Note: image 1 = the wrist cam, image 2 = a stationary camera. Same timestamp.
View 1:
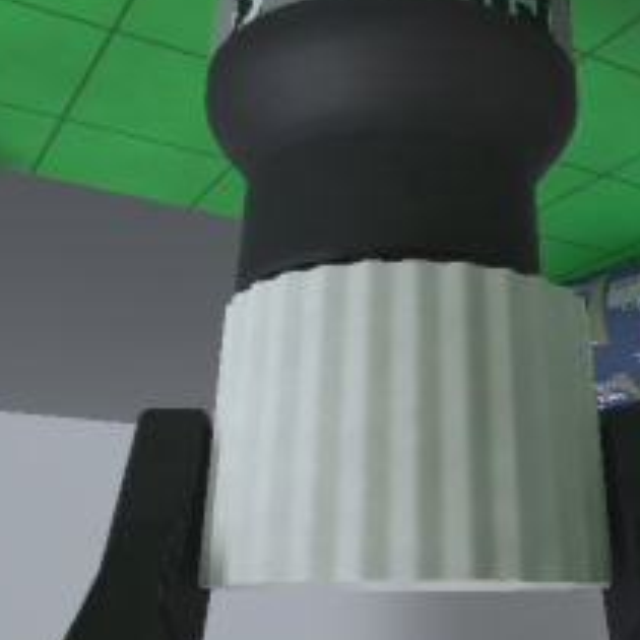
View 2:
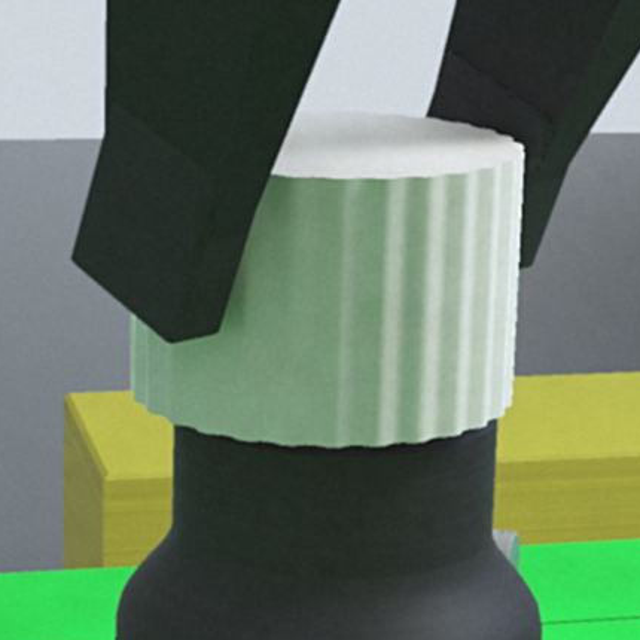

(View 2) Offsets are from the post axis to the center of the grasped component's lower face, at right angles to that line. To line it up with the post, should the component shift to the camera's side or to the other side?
the other side
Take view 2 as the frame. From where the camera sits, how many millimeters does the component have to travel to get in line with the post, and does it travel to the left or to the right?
1.9 mm, to the right
